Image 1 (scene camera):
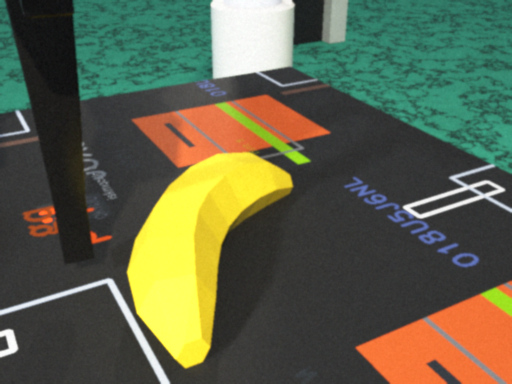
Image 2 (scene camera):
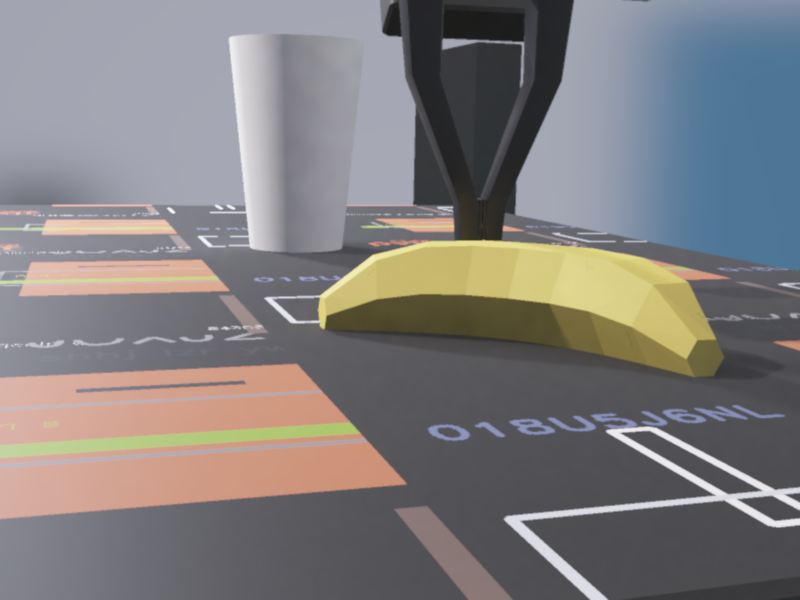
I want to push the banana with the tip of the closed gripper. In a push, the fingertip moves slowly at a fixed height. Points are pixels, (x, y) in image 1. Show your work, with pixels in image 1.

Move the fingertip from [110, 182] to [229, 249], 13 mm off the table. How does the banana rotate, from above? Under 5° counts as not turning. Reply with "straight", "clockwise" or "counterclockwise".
Center of mass: [203, 224]
Looking along the push, its line passes 5 mm right of the center of mass.
Pushing on the right turns it counterclockwise.
Answer: counterclockwise
